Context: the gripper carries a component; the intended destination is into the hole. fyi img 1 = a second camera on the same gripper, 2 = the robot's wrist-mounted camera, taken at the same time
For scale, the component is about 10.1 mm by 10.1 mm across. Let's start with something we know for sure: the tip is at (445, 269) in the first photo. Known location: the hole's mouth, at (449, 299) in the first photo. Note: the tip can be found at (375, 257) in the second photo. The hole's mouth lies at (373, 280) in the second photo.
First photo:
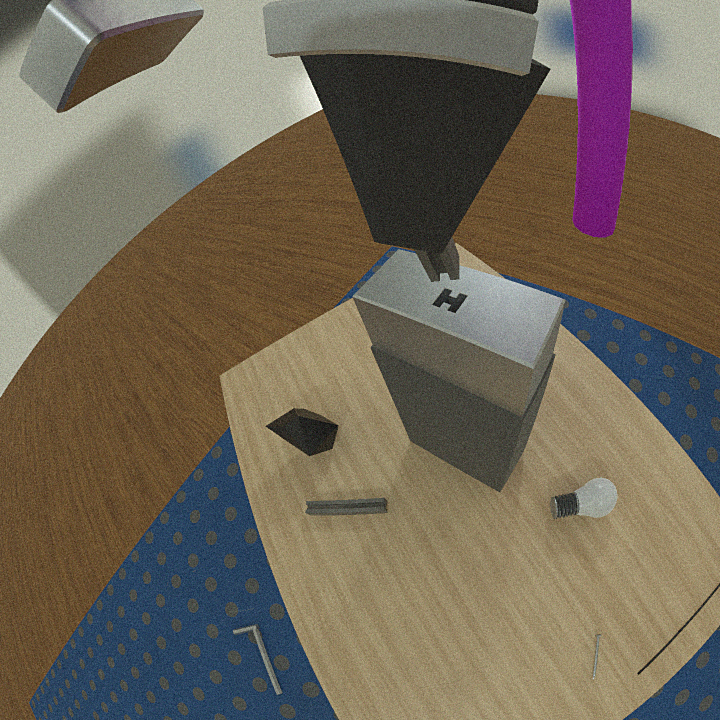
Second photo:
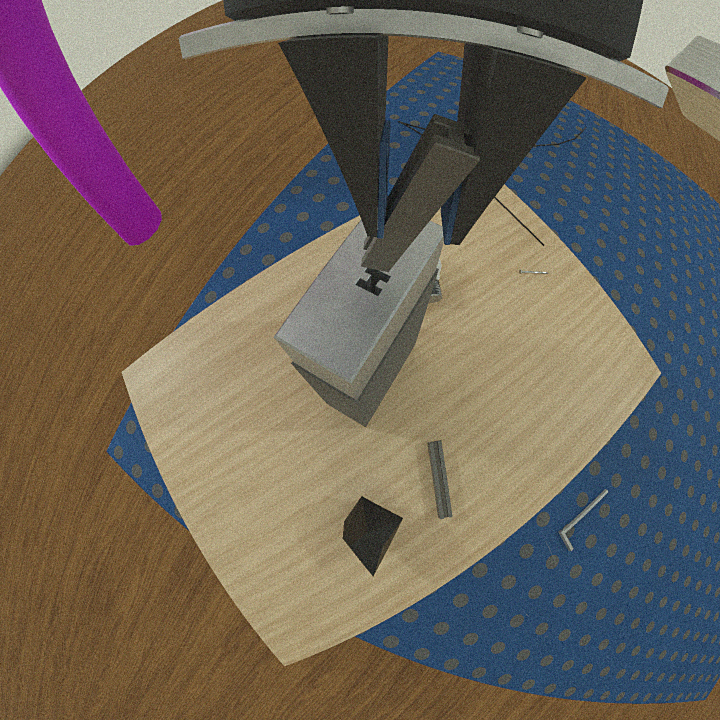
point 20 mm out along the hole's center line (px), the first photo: (444, 259)
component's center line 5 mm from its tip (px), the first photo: (442, 261)
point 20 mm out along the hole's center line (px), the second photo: (372, 252)
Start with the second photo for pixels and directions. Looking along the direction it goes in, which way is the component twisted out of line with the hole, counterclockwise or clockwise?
It's twisted 25° counterclockwise out of line.
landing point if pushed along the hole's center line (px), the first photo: (450, 301)
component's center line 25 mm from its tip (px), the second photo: (398, 222)
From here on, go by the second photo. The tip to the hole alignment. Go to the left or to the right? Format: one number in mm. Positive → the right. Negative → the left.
-1.2
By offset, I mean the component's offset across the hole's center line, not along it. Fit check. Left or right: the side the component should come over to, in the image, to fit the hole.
Left
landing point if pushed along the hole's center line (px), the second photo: (376, 279)
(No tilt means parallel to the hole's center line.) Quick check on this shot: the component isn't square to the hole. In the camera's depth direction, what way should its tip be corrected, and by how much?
Toward the camera, 8°
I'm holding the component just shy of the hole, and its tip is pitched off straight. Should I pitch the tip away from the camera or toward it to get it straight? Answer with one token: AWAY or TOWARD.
TOWARD
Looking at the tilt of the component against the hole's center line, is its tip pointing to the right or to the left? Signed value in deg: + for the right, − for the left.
-16
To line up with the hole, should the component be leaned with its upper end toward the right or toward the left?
Its upper end should be leaned toward the left.
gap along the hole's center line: 16.5 mm
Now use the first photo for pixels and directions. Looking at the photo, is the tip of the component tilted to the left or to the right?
To the right.
